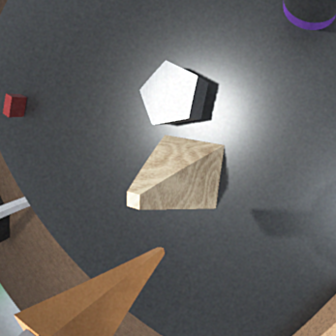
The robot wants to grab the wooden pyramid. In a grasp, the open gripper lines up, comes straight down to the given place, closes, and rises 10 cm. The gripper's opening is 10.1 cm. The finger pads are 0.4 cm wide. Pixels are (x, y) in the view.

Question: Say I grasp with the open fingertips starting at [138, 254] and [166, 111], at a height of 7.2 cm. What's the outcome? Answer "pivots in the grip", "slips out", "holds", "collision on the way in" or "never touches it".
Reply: holds
